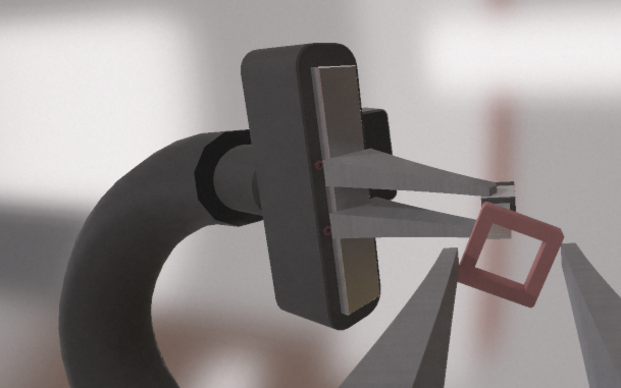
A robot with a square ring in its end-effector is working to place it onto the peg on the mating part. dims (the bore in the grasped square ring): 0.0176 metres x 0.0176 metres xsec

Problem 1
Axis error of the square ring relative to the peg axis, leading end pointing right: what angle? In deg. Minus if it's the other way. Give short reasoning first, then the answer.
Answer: Leading end at [508, 251]
10 mm back along its center line: [509, 264]
If it were straight, that would be at [509, 264]
The difference has a component of 0.9 px right
At about 3.35 px/mm, that's 0.9 / 3.35 = 0.3 mm
Its rear end leans asin(0.3 / 10) = 2° that way, so its leading end points left
=> -2
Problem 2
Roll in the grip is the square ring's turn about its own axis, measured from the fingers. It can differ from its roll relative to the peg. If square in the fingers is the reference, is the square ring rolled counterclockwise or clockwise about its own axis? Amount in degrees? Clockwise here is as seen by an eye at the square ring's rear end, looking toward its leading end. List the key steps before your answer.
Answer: Across its leading end, its midline runs from [469, 237] to [546, 265]
Square in the fingers, that would run from [467, 253] to [550, 249]
So it's rolled about 24° clockwise
=> 24 degrees clockwise
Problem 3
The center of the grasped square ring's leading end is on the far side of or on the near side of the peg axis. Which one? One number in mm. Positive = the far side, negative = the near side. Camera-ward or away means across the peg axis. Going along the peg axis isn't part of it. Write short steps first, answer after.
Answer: Leading end at [508, 251], peg at [498, 227]
Gap along the axis ≈ 28.3 mm
Pushed straight on, it lands at [507, 222]
Its miss has a component of 5.2 px to the near side
Scale that way ≈ 2.51 px/mm
Offset = 5.2 / 2.51 = 2.1 mm
=> -2.1
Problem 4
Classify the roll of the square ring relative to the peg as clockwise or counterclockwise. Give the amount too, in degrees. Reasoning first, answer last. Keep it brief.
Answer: Across its leading end, its midline runs from [469, 237] to [546, 265]
Matched to the peg, that would run from [467, 253] to [550, 249]
So it's rolled about 24° clockwise
=> 24 degrees clockwise
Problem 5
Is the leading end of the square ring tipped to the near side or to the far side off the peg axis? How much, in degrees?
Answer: 0 degrees
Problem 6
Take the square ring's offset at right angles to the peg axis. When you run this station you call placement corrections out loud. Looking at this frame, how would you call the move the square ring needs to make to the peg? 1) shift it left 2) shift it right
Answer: 1
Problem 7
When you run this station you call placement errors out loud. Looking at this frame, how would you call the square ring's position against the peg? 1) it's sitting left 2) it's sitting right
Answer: 2
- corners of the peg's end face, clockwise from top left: [485, 216], [510, 215], [511, 238], [487, 239]
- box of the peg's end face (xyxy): [485, 215, 511, 239]
